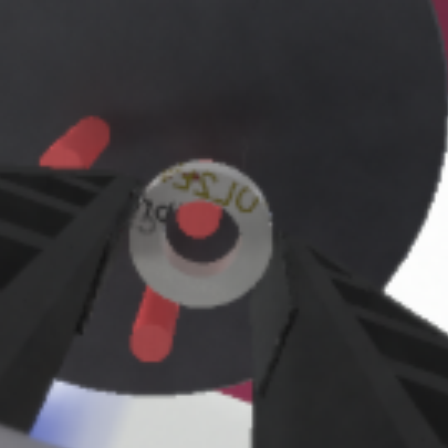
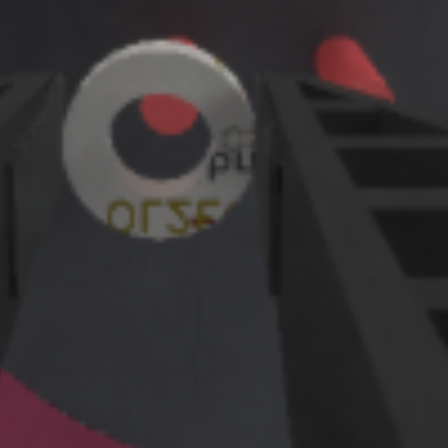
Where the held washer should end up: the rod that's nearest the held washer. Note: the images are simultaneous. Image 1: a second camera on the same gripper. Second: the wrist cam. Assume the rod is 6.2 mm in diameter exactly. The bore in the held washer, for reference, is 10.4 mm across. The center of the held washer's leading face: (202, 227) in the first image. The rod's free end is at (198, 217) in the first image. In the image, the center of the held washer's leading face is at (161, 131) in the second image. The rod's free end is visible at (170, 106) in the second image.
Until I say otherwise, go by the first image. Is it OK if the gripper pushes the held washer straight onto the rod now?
Yes. It's lined up and straight, so guide it straight on.
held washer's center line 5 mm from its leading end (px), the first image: (200, 239)
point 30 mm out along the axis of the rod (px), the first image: (182, 301)
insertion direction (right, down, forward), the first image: [0.01, -0.20, 0.98]
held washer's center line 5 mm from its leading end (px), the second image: (159, 145)
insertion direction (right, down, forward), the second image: [0.00, -0.13, 0.99]
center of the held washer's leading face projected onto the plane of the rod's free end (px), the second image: (164, 114)
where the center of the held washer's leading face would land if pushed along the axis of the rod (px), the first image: (205, 213)
